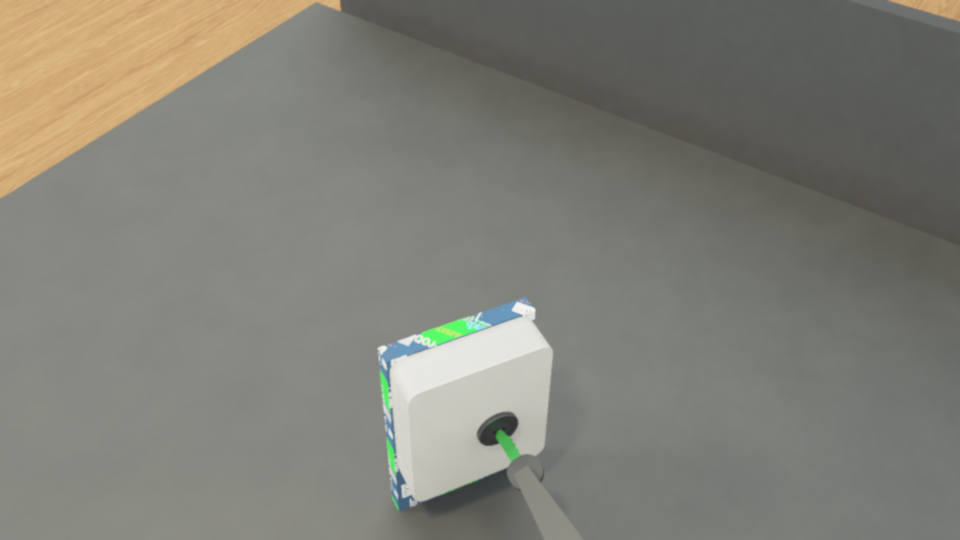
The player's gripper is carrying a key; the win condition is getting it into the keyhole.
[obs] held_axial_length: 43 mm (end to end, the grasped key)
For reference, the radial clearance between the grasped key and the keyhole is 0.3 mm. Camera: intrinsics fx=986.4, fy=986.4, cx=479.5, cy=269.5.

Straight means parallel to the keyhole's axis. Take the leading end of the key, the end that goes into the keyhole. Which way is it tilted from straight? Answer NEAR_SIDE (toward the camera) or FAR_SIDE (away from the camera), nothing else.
NEAR_SIDE
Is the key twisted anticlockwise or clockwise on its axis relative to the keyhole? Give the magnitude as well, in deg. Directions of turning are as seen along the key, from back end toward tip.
Can't tell exactly from this view: probably between 5 degrees anticlockwise and 39 degrees anticlockwise. I'd look again from closer, or from another side.
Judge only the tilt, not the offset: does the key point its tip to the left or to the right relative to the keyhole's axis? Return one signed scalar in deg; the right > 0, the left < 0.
-1
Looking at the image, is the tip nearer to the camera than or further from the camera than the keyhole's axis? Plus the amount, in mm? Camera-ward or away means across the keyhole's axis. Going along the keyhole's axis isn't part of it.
1.3 mm nearer
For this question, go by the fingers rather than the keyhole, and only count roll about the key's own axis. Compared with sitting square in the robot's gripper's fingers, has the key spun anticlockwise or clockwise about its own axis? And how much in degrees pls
Hard to tell from this view: somewhere between 7 degrees clockwise and 26 degrees anticlockwise. A closer look or another angle would help.
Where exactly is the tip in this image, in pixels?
(499, 430)
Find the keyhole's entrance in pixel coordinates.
(499, 431)
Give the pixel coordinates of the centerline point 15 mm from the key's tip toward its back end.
(511, 449)
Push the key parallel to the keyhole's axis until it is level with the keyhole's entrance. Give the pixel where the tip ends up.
(499, 429)
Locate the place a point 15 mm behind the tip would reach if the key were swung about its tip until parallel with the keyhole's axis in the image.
(510, 449)
